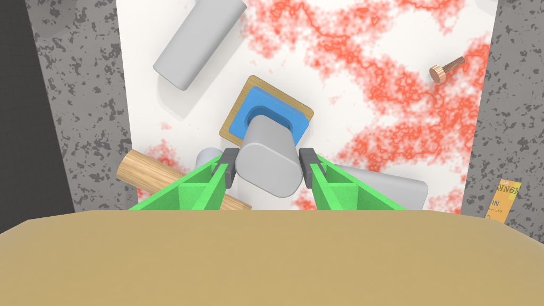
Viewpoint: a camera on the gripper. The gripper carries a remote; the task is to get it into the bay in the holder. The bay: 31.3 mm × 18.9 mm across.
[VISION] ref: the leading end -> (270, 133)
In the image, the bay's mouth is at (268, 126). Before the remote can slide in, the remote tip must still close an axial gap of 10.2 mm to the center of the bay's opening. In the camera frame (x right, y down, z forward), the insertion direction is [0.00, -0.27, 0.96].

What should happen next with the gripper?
Move the remote 0.9 mm to the left and 2.8 mm toward the top of the picture. Then slide it straight in.
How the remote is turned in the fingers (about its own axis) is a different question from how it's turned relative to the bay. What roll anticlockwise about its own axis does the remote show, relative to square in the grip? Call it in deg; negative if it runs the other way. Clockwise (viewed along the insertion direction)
-30
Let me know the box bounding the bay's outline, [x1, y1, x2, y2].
[247, 108, 290, 144]
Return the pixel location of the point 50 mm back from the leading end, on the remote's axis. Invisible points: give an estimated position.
(269, 152)
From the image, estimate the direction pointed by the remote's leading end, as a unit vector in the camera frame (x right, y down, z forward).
[0.00, -0.27, 0.96]
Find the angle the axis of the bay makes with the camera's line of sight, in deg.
10°
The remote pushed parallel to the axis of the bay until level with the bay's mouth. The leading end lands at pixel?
(270, 130)
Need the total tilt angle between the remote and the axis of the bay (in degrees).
0°
